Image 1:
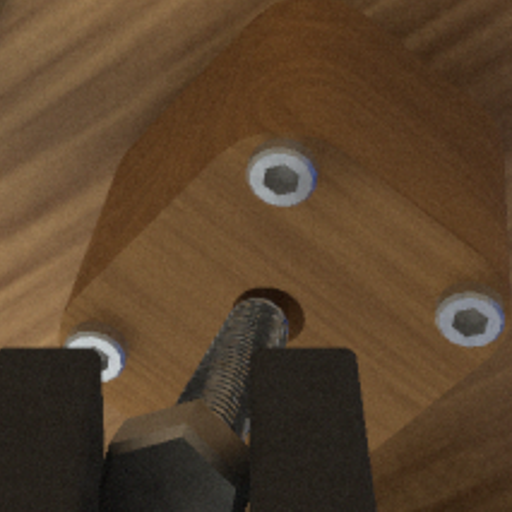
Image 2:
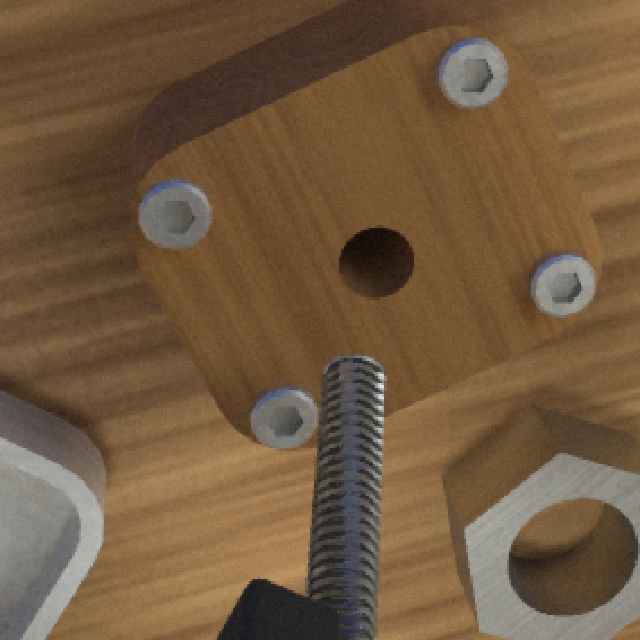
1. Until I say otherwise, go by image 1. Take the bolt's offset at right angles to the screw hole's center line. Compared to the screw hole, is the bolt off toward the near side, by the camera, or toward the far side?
Toward the near side, 7.7 mm.
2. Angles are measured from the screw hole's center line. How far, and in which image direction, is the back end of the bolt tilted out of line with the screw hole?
5° to the left
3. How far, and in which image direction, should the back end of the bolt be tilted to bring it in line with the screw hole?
5° to the right
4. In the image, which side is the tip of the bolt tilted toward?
Right
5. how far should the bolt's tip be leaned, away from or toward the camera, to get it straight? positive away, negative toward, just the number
-25°
